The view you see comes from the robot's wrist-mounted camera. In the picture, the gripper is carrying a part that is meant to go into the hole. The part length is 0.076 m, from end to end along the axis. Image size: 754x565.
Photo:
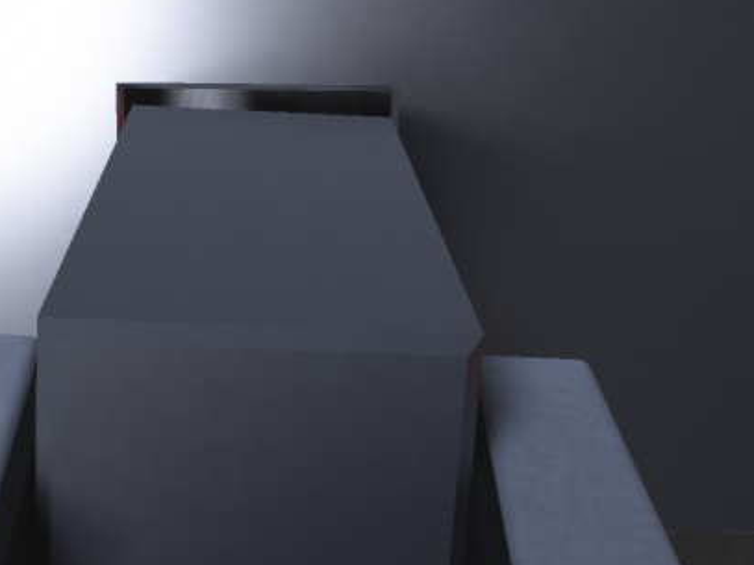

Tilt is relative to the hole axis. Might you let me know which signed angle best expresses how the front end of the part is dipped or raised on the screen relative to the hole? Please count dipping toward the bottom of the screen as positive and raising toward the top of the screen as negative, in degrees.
-2°
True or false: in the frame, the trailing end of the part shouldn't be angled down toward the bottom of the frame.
True
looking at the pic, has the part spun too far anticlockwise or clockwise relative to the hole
clockwise
